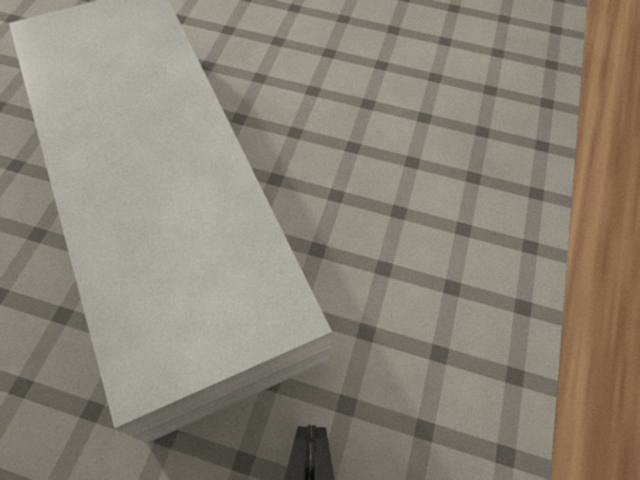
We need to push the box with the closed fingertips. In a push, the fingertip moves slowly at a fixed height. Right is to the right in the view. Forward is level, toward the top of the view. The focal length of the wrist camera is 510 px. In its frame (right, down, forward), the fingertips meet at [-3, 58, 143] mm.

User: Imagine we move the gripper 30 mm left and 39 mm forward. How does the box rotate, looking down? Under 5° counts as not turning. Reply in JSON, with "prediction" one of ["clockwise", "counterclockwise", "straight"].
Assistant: {"prediction": "straight"}

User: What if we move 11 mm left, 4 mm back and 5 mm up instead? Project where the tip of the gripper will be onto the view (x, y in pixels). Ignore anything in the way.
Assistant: [268, 458]
